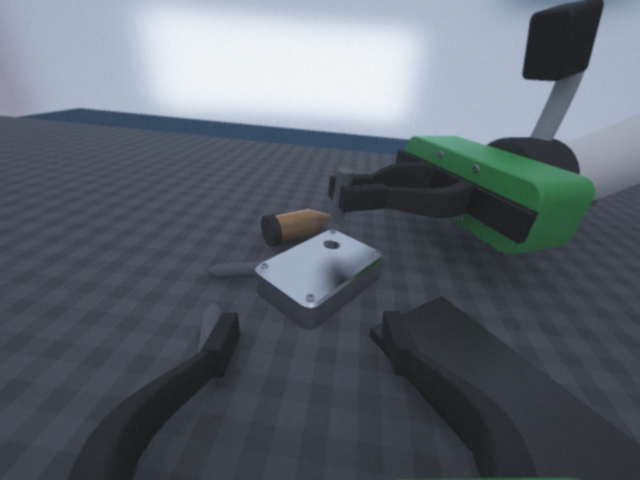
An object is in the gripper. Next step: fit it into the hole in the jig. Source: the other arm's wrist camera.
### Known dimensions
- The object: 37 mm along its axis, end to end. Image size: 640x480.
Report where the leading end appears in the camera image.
[336, 222]

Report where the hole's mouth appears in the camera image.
[331, 244]

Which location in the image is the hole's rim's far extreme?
[332, 240]

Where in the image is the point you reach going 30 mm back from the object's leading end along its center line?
[343, 181]

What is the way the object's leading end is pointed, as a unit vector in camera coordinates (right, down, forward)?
[-0.11, 0.78, 0.61]

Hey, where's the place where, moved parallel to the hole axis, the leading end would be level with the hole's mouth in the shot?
[334, 240]

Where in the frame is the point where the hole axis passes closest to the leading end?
[333, 226]

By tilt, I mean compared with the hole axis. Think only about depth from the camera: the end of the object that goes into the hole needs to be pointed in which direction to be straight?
Toward the camera

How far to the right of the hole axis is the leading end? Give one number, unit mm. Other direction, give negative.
+1.6

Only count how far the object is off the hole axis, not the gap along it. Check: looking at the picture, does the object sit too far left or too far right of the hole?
Too far right

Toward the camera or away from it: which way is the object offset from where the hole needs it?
Away

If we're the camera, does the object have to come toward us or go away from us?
toward us
